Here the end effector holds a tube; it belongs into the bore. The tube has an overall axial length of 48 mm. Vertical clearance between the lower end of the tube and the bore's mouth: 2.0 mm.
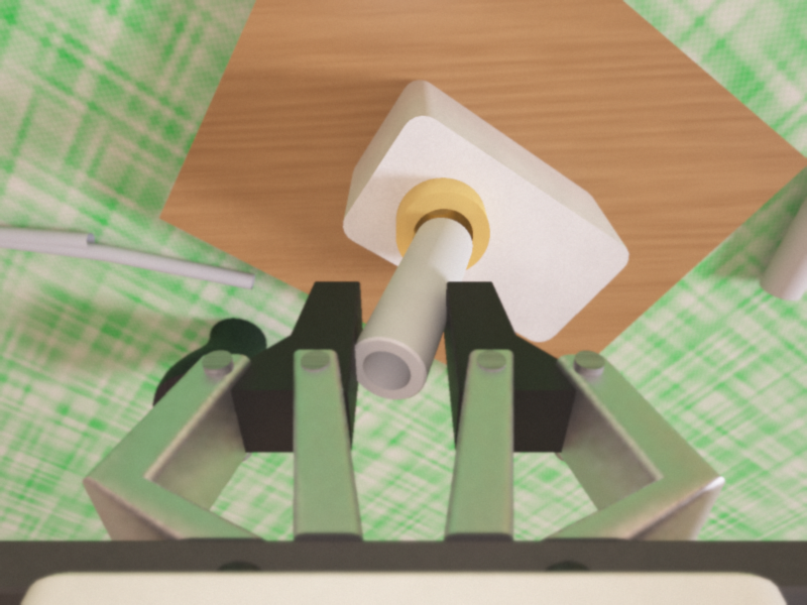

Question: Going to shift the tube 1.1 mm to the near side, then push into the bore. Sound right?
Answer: No. Swing the tube's back end 15° right and 3° to the far side, pivoting on its leading end. Then make that move, and push it straight in.

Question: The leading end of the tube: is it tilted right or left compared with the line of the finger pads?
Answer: Right
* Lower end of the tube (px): [443, 244]
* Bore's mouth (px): [442, 236]
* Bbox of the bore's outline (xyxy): [412, 208, 473, 262]
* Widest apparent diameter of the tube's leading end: 58 px
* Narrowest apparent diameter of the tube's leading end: 50 px
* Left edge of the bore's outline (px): [412, 240]
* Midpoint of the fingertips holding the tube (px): [403, 310]
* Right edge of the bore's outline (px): [473, 232]
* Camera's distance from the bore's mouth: 14.0 cm
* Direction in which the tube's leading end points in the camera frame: [0.26, -0.54, 0.80]
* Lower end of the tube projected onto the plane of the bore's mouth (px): [442, 240]
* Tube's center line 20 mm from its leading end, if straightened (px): [448, 289]
